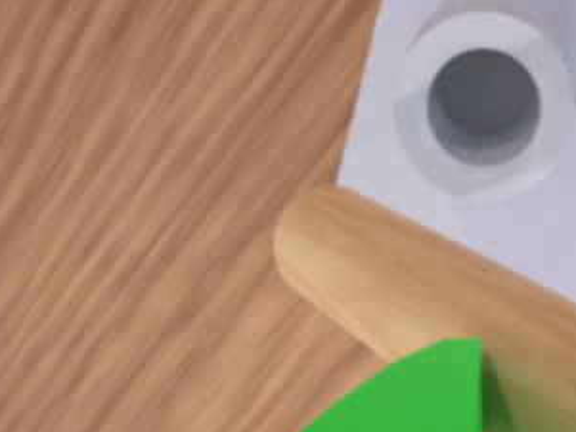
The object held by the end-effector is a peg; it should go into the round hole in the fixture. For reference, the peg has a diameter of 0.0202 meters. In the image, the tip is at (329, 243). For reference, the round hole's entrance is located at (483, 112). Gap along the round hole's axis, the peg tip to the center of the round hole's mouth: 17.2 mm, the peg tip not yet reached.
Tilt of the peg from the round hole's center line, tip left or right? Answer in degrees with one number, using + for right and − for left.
-31

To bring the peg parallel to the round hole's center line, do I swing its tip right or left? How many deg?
Right, 31 deg

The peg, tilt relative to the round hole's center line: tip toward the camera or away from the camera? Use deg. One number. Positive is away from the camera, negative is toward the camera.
15

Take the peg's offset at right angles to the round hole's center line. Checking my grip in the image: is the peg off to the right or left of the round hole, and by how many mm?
Left, 19.4 mm

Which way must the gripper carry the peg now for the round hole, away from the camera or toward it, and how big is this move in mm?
Toward the camera, 26.0 mm.

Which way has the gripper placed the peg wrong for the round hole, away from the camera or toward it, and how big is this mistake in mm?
Away from the camera, 26.0 mm.

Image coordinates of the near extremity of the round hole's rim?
(502, 53)

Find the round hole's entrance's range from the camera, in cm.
17.0 cm

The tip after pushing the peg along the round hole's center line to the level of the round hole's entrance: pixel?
(343, 210)

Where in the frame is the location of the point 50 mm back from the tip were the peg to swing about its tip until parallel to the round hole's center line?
(266, 383)
